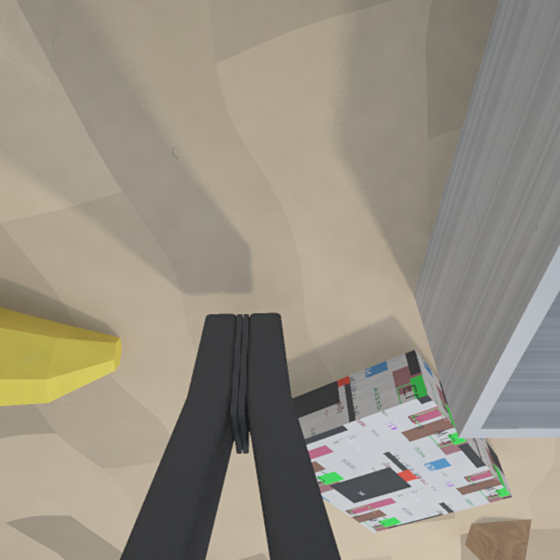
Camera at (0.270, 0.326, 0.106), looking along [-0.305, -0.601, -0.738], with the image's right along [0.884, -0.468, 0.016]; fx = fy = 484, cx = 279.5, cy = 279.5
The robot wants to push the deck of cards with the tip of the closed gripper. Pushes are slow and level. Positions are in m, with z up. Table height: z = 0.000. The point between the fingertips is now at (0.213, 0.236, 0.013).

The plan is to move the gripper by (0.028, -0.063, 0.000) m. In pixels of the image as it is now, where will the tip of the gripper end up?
(405, 414)

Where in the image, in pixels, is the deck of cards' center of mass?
(391, 455)

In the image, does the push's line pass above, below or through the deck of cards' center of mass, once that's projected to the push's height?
Above it

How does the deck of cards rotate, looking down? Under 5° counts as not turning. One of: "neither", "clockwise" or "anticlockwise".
clockwise
